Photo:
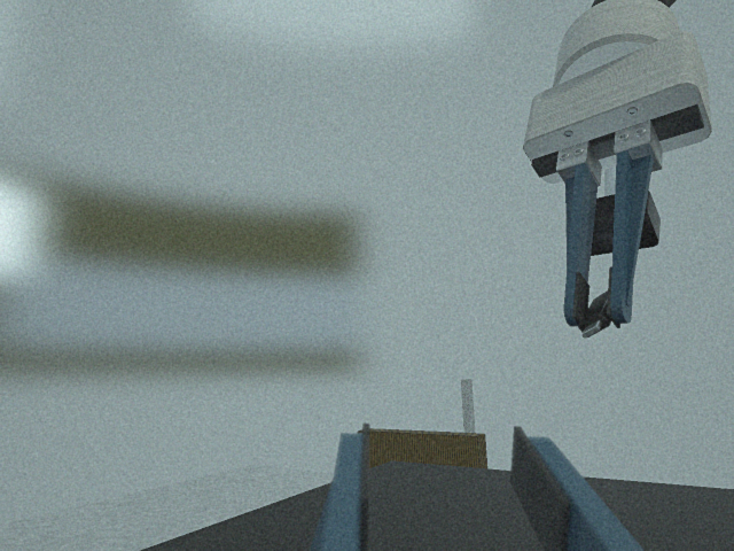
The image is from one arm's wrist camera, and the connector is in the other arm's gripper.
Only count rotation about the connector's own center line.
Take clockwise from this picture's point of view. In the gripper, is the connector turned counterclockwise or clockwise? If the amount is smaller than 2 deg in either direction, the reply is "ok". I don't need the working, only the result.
counterclockwise
